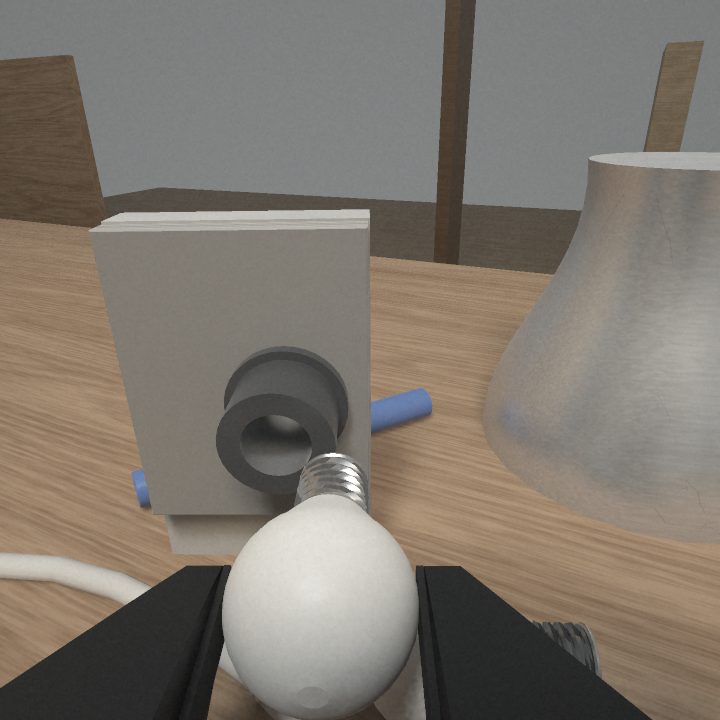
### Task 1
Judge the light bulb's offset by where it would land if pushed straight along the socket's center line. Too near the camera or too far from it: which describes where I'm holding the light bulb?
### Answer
Too far from it.

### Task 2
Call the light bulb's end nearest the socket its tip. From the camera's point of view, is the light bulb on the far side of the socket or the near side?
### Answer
The far side

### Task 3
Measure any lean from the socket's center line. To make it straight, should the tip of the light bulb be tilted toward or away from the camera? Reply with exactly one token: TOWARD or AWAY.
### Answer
TOWARD

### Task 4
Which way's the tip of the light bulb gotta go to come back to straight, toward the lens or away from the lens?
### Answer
Toward

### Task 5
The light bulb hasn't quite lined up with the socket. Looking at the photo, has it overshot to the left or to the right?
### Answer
It has overshot to the right.

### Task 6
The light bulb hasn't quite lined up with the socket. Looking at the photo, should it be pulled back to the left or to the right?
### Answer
It should be pulled back to the left.

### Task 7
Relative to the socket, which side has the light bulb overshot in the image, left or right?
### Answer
Right
